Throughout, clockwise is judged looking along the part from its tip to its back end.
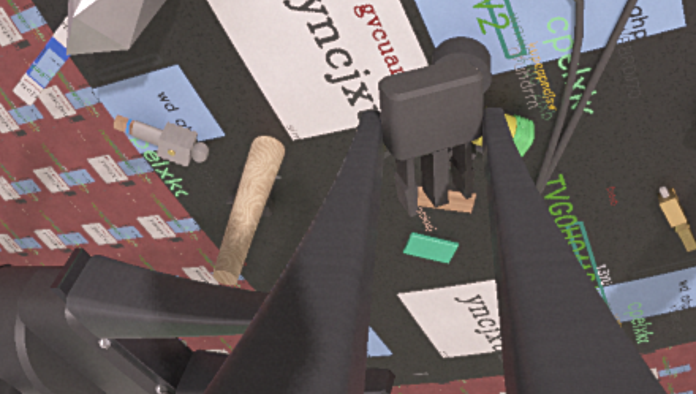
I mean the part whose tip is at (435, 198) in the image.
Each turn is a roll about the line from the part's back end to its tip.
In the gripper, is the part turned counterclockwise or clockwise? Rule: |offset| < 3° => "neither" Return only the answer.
clockwise
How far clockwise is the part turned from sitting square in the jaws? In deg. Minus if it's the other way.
24.3
